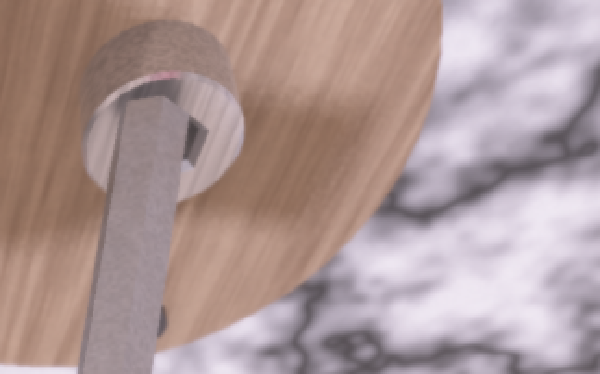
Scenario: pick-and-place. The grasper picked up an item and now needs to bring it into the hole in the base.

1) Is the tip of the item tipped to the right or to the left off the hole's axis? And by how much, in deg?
Right, 14°
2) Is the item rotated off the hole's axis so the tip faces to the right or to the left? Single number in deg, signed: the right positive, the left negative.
+14
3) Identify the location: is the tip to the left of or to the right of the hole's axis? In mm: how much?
0 mm
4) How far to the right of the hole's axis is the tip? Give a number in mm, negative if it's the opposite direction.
0
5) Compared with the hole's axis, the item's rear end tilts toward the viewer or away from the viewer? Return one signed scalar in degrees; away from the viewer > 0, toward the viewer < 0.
+17
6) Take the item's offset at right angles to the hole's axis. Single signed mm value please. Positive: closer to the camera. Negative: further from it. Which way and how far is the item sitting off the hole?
4
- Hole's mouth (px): (162, 145)
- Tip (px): (153, 114)
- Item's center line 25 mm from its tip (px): (114, 368)
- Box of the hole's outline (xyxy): [126, 114, 198, 174]
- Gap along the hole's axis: 1 mm
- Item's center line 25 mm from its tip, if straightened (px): (180, 309)
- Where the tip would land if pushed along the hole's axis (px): (152, 107)
